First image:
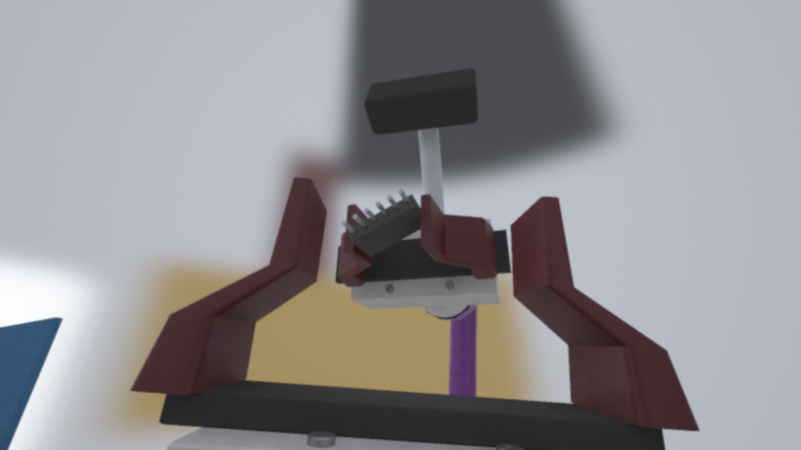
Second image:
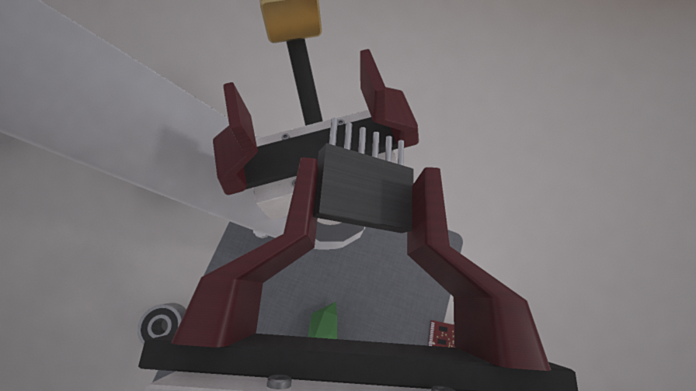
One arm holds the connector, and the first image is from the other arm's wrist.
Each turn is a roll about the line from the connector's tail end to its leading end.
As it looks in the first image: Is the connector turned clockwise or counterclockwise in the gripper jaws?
counterclockwise
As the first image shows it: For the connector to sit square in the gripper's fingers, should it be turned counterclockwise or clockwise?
clockwise
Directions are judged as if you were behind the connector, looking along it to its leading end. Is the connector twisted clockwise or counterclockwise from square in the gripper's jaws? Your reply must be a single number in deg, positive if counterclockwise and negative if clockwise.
-25
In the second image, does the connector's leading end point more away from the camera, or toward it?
away
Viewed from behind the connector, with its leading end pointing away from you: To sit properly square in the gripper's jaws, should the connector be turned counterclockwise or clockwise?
counterclockwise
